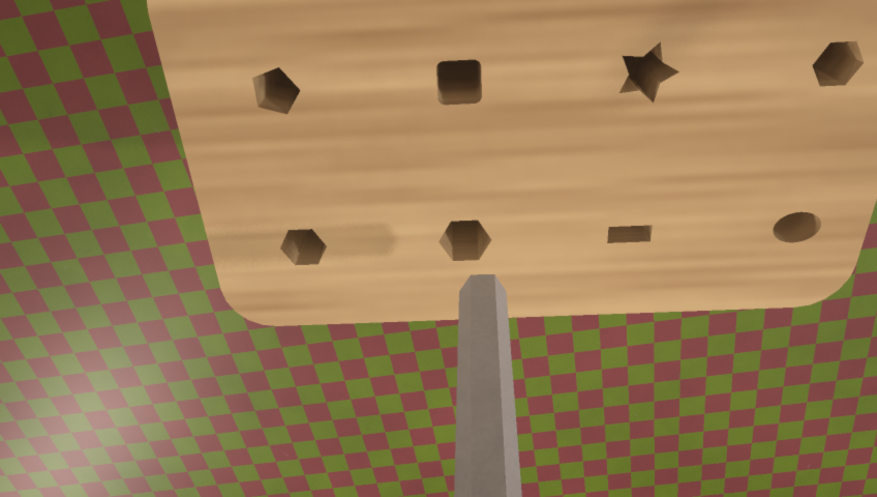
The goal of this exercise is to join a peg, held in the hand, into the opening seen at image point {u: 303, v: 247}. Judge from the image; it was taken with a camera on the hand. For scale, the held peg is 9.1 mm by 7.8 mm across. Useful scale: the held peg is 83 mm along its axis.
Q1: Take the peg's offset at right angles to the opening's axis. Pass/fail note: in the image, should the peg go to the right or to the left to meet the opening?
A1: To the left
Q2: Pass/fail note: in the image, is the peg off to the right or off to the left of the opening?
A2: Off to the right
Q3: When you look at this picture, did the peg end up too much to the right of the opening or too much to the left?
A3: right
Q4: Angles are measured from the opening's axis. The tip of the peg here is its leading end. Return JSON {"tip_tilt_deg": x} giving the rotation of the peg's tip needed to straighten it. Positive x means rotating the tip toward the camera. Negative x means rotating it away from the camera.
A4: {"tip_tilt_deg": -2}
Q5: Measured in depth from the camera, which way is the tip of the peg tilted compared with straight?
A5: Toward the camera
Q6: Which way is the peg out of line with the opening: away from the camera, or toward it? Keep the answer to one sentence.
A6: It is out of line toward the camera.
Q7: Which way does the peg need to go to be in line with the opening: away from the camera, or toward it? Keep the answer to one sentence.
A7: It needs to go away from the camera.
